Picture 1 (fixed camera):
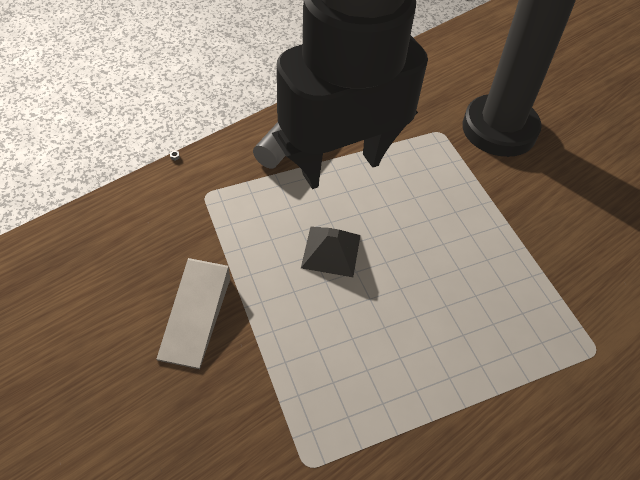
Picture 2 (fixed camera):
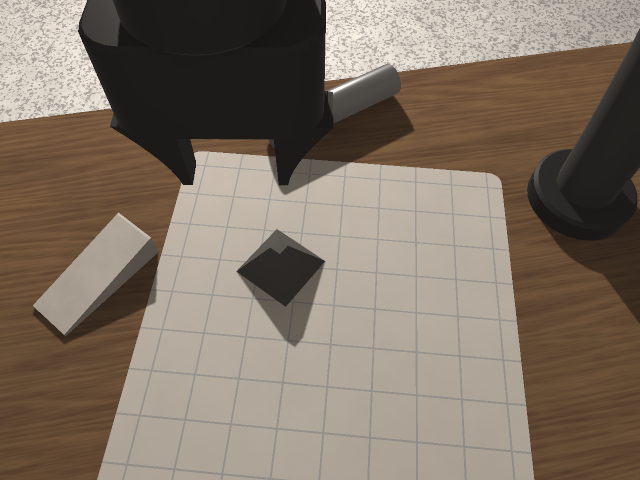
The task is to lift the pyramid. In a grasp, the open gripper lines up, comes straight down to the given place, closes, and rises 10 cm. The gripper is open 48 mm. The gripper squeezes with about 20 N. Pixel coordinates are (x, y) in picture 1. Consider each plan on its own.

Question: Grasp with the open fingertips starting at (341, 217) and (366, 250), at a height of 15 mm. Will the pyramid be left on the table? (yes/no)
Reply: yes

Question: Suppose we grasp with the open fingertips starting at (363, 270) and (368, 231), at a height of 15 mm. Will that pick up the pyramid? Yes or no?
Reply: No

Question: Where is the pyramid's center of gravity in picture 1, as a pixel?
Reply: (331, 245)
